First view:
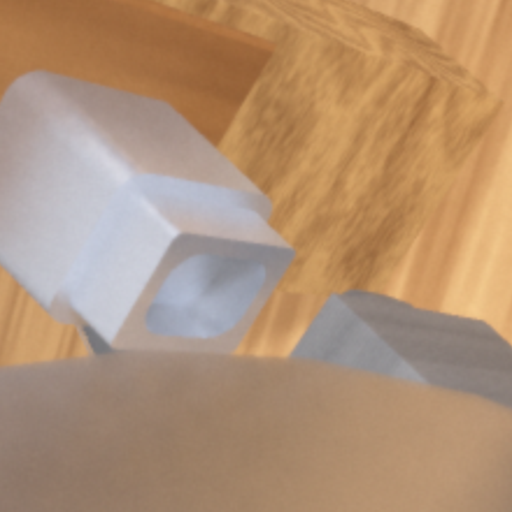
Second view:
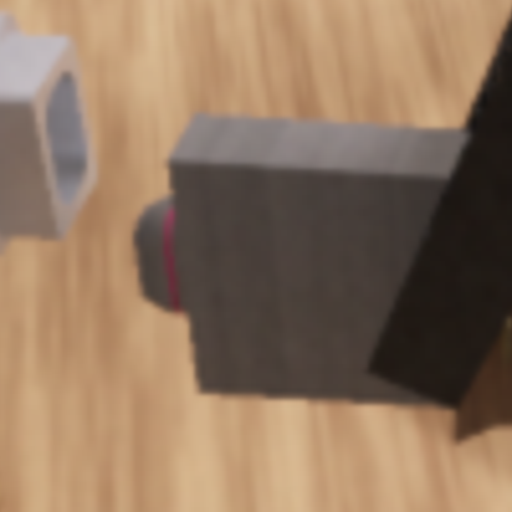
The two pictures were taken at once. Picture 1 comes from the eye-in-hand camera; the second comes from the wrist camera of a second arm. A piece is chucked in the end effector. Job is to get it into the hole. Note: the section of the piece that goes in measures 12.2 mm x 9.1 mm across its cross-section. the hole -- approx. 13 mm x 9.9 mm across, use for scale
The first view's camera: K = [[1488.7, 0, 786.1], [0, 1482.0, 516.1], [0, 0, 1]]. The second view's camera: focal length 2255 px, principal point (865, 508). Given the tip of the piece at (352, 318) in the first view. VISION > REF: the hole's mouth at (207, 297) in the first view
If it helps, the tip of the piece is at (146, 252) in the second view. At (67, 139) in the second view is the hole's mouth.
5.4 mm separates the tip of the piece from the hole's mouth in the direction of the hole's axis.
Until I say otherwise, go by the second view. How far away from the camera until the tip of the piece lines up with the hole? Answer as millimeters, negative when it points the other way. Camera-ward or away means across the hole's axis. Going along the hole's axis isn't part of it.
-10.2
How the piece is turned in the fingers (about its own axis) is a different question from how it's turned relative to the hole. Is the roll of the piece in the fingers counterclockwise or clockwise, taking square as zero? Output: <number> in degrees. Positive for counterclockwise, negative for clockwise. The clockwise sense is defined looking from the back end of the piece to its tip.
0
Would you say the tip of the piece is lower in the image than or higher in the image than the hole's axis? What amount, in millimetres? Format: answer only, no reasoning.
11.5 mm lower
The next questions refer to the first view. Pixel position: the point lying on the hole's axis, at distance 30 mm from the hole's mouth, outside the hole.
(407, 494)
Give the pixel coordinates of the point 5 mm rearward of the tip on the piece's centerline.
(383, 347)
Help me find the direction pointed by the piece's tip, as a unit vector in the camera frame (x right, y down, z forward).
[-0.72, -0.66, 0.23]
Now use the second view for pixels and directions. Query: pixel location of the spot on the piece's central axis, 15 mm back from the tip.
(284, 261)
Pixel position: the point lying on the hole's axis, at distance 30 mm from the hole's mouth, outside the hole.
(356, 156)
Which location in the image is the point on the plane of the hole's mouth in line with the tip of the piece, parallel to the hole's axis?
(96, 249)
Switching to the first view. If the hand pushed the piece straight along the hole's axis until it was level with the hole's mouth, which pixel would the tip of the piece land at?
(319, 287)
